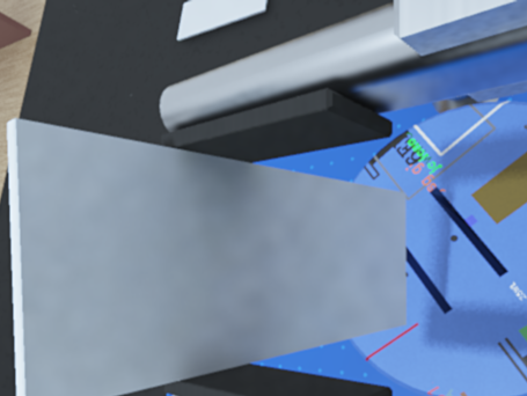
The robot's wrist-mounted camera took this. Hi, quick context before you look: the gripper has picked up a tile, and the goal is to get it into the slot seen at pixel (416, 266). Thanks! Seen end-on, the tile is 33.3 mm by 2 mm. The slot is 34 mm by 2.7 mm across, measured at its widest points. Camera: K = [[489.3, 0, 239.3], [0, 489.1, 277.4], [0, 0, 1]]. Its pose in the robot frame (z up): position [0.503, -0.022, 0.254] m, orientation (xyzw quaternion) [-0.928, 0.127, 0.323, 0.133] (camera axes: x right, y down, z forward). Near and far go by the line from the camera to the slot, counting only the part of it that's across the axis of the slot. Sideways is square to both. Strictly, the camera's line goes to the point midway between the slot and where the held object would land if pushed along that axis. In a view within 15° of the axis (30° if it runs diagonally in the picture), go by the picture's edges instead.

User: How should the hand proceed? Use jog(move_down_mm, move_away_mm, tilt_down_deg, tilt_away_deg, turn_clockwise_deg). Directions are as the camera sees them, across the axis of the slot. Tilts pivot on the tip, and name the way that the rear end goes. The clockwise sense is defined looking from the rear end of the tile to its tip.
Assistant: jog(0.2, 8.2, -12, 2, -39)
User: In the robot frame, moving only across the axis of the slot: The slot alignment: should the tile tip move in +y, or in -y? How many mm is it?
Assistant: +y, 5.7 mm
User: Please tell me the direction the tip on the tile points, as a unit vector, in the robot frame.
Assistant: [0.13, 0.17, -0.98]
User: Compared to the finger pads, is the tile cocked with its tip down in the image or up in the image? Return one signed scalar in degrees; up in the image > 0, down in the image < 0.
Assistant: 1
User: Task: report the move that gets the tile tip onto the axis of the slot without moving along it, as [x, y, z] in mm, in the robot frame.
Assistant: [-5.8, 5.7, 0.0]
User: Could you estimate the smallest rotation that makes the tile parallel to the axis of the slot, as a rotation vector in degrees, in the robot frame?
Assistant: [-10, 8, 0]
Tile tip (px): [402, 259]
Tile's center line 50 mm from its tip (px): [276, 262]
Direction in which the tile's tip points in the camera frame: [0.69, -0.04, 0.72]
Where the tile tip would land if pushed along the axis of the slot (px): [439, 278]
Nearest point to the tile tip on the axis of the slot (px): [376, 246]
